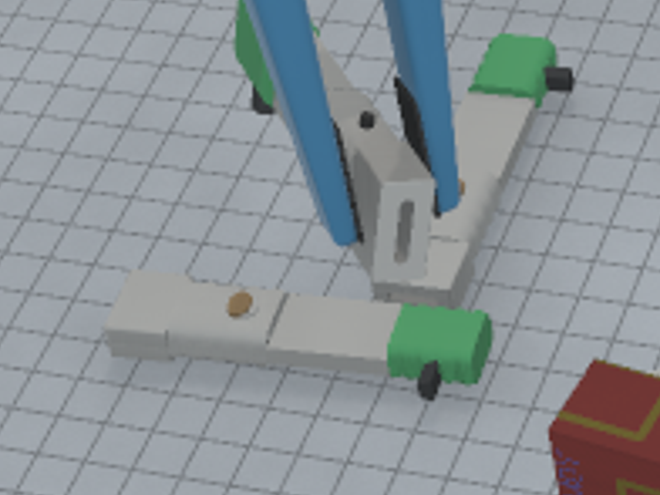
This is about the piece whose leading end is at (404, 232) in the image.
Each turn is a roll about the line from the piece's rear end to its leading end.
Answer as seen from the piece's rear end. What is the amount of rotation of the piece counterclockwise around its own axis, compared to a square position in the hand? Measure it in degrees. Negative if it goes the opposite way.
+17

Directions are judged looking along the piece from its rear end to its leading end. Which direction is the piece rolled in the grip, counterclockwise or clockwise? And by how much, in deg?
counterclockwise, 17 degrees

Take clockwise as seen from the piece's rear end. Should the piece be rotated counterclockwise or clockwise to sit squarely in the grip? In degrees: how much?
clockwise, 17 degrees

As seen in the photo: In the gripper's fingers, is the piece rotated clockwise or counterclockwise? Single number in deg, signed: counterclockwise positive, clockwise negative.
-17
